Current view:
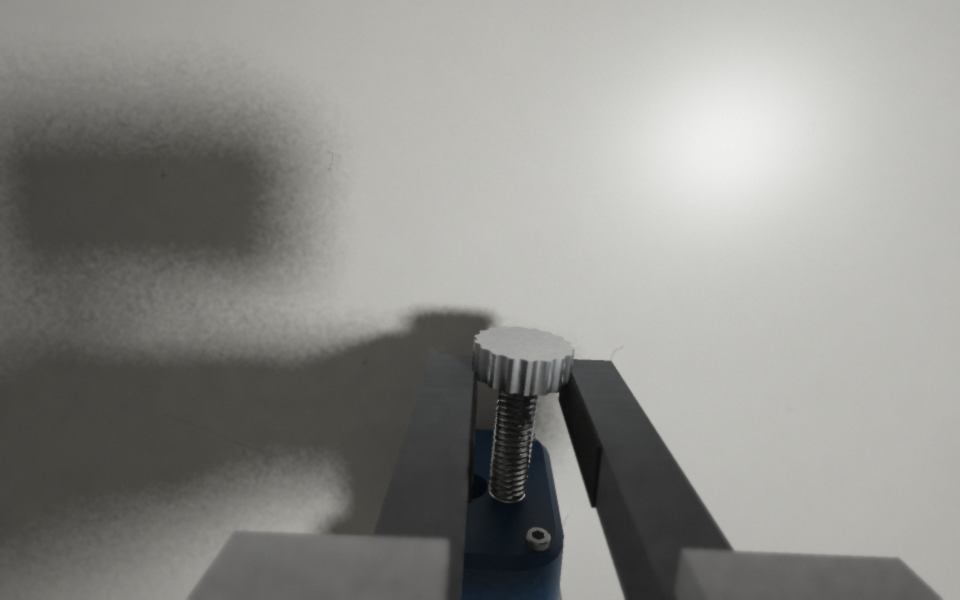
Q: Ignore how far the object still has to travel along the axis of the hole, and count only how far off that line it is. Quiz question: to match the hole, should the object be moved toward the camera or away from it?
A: Away from it

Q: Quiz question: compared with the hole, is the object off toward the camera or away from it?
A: Toward it

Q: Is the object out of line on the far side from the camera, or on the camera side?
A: On the camera side, 3.4 mm.

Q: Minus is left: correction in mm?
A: -8.7 mm

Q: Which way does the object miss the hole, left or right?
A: right

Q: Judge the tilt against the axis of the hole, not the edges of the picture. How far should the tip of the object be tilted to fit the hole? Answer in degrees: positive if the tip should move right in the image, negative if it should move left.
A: +3°

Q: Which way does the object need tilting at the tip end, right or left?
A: Right

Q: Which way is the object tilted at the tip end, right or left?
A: Left
